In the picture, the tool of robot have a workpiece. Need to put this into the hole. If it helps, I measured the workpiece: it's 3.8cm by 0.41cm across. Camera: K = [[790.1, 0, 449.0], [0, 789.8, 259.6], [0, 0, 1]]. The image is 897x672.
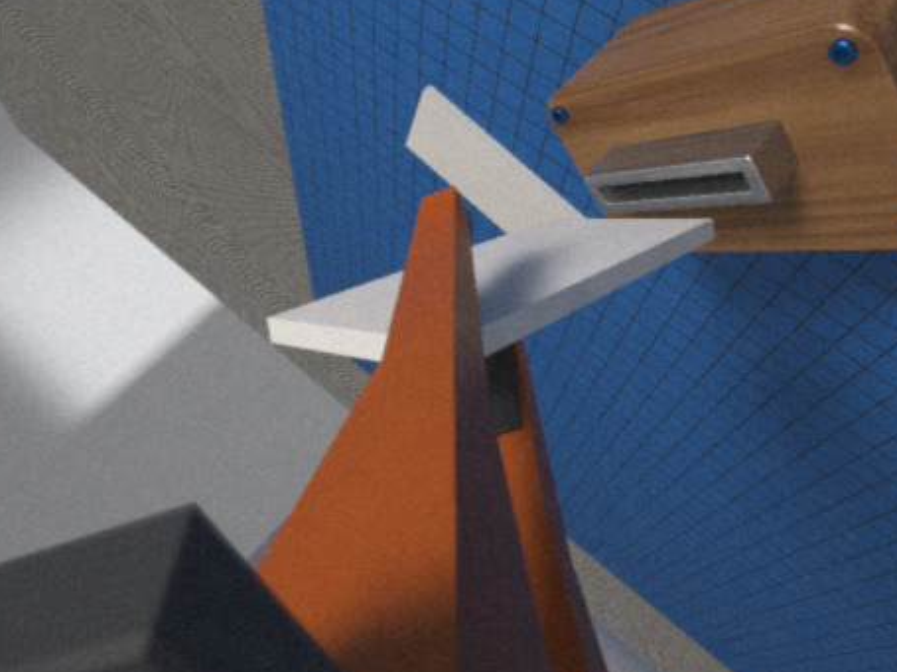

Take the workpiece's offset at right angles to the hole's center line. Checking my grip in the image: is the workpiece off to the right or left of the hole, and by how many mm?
Left, 1 mm
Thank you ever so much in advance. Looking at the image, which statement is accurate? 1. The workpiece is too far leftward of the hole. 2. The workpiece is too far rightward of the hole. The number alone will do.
1
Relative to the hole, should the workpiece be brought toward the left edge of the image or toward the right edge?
It should be brought toward the right edge.
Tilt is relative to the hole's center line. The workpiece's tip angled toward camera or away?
away
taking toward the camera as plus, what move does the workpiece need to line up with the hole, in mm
+6 mm
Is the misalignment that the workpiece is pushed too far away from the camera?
Yes
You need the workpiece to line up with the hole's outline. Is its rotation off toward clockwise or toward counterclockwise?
It's off toward clockwise.
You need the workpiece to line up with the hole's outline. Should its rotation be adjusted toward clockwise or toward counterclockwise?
It should be adjusted toward counterclockwise.
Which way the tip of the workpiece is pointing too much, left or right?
It points too much to the right.
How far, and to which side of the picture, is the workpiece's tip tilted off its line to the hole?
14° to the right
